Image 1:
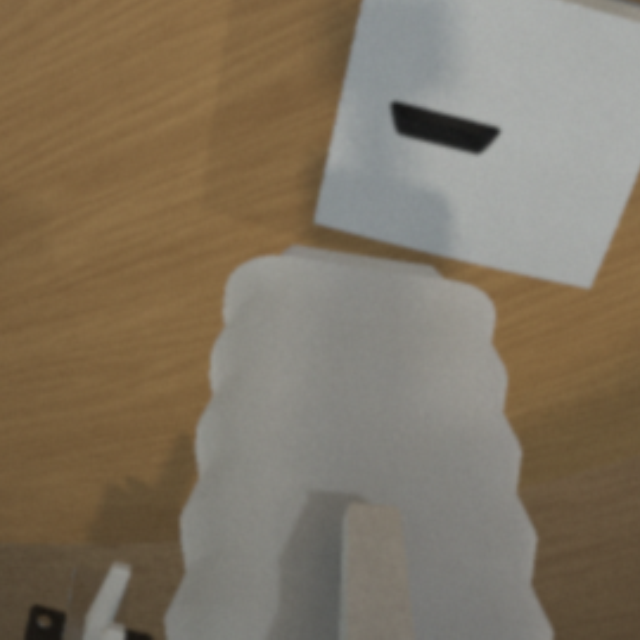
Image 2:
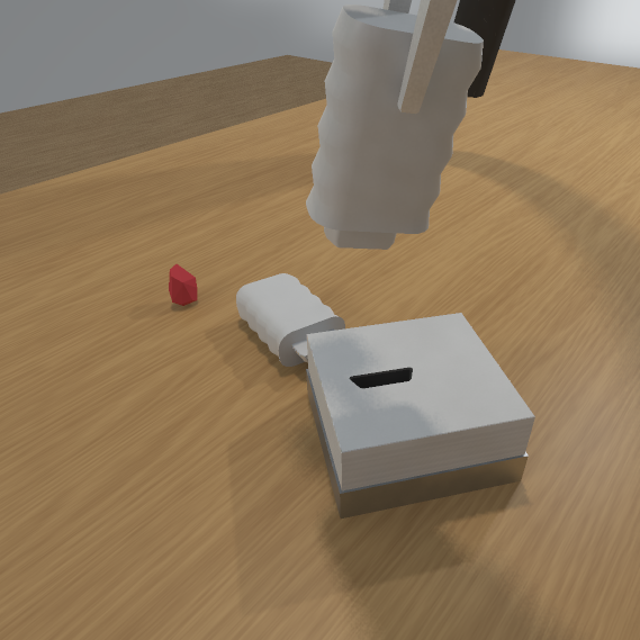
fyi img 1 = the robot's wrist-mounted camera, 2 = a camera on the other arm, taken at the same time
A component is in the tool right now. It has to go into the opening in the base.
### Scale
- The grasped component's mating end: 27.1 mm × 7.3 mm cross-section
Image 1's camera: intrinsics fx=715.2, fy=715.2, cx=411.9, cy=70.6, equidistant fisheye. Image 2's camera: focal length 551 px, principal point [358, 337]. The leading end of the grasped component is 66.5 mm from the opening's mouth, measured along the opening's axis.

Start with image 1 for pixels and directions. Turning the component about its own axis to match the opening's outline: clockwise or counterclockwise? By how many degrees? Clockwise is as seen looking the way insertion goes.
0.0°
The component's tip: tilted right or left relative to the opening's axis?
Left
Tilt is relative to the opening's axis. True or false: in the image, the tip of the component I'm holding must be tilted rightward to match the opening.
True
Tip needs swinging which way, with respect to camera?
Away from the camera.
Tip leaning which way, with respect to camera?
Toward the camera.
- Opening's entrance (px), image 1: [442, 129]
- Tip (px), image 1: [359, 269]
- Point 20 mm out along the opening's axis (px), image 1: [438, 163]
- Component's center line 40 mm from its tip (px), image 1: [357, 474]
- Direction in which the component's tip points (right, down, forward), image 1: [-0.05, -0.46, 0.89]
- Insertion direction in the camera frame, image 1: [0.08, -0.31, 0.95]
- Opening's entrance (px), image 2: [383, 378]
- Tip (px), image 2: [361, 243]
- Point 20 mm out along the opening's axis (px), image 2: [385, 341]
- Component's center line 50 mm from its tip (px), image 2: [395, 101]
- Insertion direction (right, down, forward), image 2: [-0.01, 0.80, 0.60]
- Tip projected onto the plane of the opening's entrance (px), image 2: [359, 383]
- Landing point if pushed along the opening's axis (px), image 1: [398, 122]
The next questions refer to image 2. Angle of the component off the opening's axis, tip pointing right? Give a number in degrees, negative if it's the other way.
-11.2
